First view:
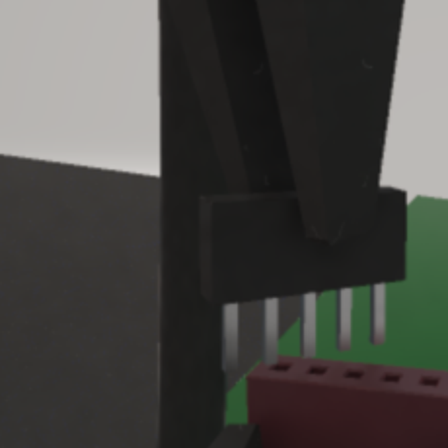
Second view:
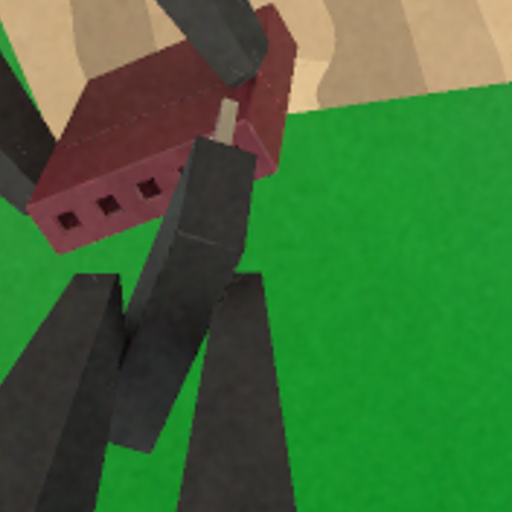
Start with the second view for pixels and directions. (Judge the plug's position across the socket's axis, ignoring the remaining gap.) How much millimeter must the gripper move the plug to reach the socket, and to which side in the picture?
7.1 mm to the left

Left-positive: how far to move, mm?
7.1 mm

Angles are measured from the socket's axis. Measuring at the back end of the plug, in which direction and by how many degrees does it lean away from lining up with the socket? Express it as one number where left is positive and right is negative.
-3°

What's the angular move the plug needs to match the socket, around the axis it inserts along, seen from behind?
42 degrees clockwise

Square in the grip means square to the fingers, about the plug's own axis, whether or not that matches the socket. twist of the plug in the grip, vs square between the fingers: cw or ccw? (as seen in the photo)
cw

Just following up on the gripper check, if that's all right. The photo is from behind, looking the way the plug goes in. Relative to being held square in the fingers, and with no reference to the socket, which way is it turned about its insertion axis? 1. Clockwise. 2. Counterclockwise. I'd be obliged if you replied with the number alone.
1

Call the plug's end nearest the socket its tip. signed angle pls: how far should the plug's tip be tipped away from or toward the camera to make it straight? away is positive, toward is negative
+3°

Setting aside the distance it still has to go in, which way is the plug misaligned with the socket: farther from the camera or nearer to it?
Nearer

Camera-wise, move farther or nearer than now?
Farther

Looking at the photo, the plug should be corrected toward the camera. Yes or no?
No
